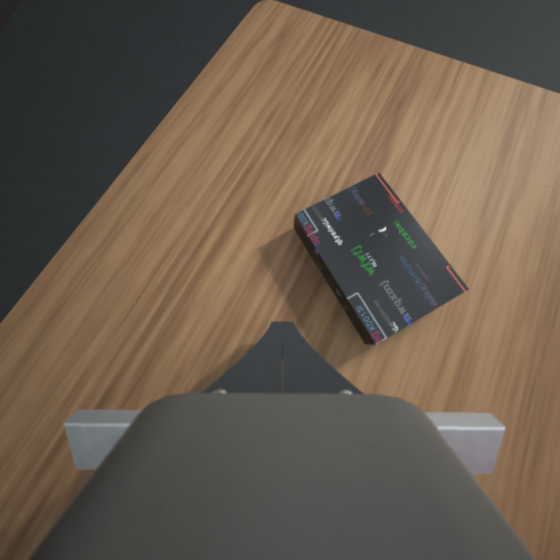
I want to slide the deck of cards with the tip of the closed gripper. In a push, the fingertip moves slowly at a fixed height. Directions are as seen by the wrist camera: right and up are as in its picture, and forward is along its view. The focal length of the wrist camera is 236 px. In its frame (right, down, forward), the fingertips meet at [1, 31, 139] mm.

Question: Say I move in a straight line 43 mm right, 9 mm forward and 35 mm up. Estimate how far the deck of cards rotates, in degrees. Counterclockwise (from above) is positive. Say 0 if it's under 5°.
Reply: 0

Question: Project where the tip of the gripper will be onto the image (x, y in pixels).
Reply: [350, 272]

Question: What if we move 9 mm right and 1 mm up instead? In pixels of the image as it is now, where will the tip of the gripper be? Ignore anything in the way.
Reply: [296, 331]

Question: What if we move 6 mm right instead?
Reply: [292, 332]

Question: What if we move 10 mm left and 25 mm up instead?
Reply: [265, 290]

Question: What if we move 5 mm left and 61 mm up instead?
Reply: [273, 228]
